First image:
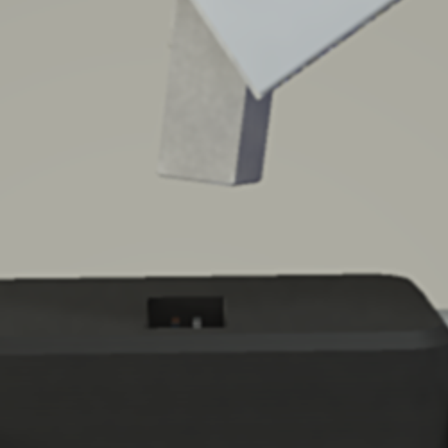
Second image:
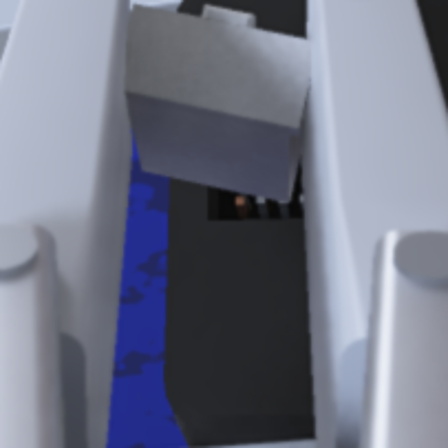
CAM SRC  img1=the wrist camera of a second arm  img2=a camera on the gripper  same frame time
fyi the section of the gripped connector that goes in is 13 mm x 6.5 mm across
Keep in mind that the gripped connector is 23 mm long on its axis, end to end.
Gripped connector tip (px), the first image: (211, 180)
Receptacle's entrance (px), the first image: (186, 311)
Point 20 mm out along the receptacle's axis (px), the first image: (182, 84)
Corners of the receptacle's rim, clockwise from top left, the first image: (147, 297), (224, 296), (227, 327), (144, 328)
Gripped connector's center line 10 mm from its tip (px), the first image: (225, 60)
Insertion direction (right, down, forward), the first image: [0.01, 0.95, 0.30]
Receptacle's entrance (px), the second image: (281, 183)
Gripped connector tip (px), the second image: (224, 152)
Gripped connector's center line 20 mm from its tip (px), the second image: (216, 77)
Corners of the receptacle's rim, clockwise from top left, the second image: (208, 149), (355, 145), (356, 217), (207, 221)
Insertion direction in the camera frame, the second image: [0.10, 0.41, 0.90]
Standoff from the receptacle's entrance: 12.3 mm
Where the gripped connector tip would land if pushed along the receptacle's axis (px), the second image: (237, 207)
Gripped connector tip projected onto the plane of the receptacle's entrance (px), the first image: (212, 320)

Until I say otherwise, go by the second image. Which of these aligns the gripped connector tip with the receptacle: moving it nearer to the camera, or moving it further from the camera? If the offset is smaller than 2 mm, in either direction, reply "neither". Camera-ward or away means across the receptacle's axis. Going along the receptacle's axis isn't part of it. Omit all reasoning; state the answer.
neither

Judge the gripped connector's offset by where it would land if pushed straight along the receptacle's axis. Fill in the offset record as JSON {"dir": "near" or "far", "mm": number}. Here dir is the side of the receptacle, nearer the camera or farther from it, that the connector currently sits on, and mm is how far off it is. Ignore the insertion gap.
{"dir": "near", "mm": 1.4}

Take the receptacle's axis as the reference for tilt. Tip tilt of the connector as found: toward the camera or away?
As found, the tip is tilted 8° away from the camera.

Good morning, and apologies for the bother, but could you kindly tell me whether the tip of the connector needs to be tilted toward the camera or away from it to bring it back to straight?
Toward

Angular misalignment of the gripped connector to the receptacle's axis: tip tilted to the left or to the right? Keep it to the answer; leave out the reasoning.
Left

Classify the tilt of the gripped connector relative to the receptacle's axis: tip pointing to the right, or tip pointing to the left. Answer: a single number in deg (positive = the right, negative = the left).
-3

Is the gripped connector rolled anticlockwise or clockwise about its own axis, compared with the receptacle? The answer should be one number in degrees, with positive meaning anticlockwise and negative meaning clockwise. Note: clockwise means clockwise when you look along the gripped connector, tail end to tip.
-13

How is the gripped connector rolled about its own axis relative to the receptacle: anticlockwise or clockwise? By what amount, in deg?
Clockwise, 13°

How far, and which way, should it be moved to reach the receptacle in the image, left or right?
4.4 mm right

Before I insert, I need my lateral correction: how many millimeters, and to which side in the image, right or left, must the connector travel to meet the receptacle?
4.4 mm, right

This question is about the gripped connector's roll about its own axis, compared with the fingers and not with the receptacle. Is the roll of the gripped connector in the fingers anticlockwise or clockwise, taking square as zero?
Clockwise

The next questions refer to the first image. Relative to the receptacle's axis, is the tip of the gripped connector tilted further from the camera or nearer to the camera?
Nearer

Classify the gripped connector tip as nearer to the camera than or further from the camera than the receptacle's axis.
Nearer

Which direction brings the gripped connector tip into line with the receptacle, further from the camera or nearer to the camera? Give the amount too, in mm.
Further, 4.0 mm

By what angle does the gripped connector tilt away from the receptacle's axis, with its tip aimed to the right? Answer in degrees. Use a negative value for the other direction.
-8

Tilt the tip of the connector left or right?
Right
